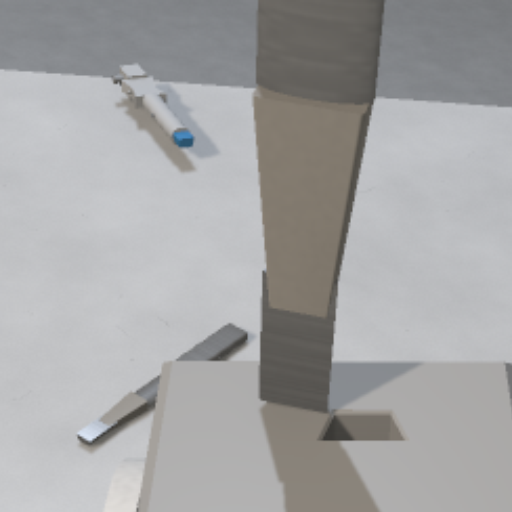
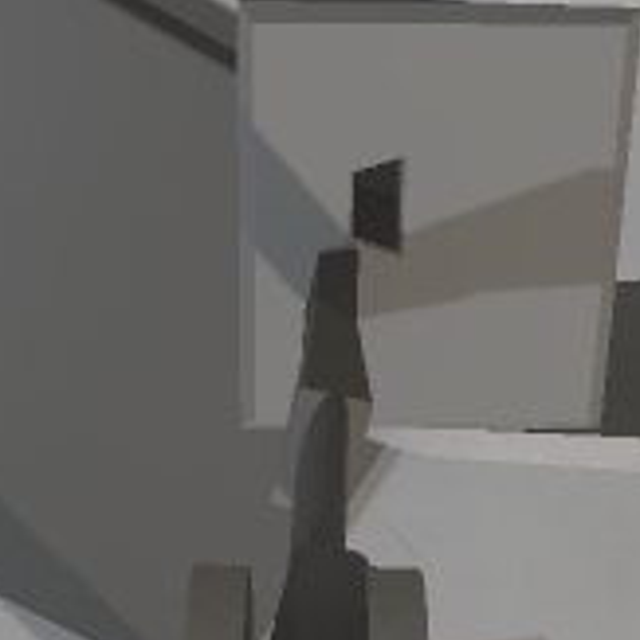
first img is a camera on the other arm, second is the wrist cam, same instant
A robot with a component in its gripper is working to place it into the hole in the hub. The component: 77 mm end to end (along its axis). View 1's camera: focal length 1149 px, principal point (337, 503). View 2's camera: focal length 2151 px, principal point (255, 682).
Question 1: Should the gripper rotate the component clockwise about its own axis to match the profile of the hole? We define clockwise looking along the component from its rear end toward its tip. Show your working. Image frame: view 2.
Across its tip, its midline runs from (312, 279) to (348, 287)
Matched to the hole, that would run from (311, 283) to (349, 283)
So it's rolled about 12° clockwise
So: No
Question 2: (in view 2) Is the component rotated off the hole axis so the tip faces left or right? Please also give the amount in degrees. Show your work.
Tip at (330, 283)
30 mm back along its center line: (320, 490)
If it were straight, that would be at (331, 523)
The difference has a component of 10.0 px left
At about 18.53 px/mm, that's 10.0 / 18.53 = 0.5 mm
Its rear end leans asin(0.5 / 30) = 1° that way, so its tip points right
So: 1° right
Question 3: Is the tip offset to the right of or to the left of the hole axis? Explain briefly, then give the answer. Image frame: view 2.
Tip at (330, 283), hole at (376, 206)
Gap along the axis ≈ 0.3 mm
Pushed straight in, it lands at (330, 281)
Its miss has a component of 48.1 px left
Scale that way ≈ 15.42 px/mm
Offset = 48.1 / 15.42 = 3.1 mm
So: Left
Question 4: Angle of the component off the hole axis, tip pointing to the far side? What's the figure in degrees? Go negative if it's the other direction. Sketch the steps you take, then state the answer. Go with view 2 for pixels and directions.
If it were straight, the component would be seen about 25° from end-on
It's seen about 21° from end-on
Its rear end leans 25 - 21 = 4° to the near side, so its tip points to the far side
So: 4
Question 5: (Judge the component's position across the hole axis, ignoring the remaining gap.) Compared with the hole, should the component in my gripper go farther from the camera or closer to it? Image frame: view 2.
It should go closer to the camera.
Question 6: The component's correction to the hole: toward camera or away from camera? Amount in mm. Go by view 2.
Toward camera, 5.2 mm.
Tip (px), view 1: (296, 397)
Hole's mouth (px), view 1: (363, 424)
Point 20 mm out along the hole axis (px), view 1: (368, 199)
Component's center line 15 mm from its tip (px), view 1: (306, 234)
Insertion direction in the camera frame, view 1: [0.00, 0.70, 0.72]
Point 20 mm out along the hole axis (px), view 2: (383, 349)
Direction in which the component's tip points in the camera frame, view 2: [0.05, -0.53, 0.85]
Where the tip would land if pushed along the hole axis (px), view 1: (296, 400)
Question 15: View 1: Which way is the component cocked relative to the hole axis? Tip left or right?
Left
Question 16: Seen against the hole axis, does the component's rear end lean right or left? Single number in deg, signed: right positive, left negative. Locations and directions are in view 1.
4
